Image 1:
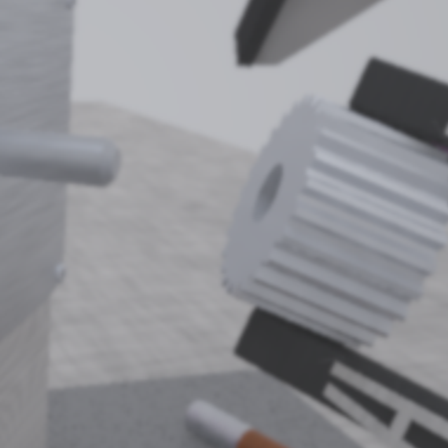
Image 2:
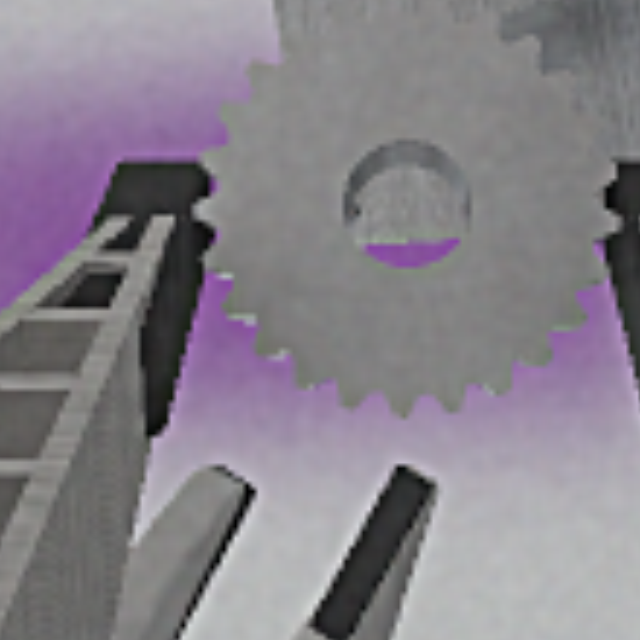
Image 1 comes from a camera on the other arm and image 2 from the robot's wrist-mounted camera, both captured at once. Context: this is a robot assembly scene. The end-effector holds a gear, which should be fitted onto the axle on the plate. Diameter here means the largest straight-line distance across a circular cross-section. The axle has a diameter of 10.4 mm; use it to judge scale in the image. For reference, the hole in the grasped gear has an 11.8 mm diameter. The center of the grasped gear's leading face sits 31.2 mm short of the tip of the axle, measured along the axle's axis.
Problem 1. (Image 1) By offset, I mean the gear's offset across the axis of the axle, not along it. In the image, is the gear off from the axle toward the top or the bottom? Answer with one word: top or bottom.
bottom
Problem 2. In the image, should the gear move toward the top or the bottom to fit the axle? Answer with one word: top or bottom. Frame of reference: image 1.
top
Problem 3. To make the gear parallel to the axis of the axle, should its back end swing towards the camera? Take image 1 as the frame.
Yes
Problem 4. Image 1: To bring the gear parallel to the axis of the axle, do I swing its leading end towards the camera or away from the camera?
Away
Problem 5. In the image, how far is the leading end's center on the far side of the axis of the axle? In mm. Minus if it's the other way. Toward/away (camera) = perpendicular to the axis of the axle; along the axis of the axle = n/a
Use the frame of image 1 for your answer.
-9.7
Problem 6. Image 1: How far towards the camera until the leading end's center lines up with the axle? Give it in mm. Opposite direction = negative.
-9.7
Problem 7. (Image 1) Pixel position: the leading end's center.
x=267, y=193
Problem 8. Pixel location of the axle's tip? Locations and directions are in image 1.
x=116, y=163
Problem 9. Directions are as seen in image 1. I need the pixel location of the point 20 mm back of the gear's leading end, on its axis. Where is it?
x=369, y=236
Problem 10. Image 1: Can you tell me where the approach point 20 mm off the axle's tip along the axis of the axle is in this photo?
x=214, y=173
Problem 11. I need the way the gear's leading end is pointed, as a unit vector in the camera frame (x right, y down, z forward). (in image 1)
[-0.92, -0.39, 0.02]
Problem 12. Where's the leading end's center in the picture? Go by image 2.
x=407, y=222
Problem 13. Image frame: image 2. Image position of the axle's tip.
x=474, y=78
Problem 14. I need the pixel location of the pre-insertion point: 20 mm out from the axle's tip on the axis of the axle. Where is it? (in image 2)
x=421, y=109
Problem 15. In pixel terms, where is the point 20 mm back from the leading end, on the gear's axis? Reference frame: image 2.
x=407, y=207
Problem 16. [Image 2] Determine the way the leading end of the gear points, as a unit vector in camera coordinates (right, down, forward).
[0.00, 0.13, 0.99]
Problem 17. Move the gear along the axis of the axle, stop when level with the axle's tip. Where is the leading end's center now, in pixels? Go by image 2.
x=491, y=159
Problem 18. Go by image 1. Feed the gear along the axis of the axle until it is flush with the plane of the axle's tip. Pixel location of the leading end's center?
x=102, y=175
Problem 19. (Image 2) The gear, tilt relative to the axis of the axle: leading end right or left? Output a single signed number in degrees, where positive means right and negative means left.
-18
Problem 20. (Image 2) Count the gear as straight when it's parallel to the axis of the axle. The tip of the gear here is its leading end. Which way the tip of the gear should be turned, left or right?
It should be turned to the right.
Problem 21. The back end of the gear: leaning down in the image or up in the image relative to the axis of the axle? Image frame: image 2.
Up
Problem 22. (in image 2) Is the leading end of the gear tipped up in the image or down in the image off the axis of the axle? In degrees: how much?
Down, 19 deg
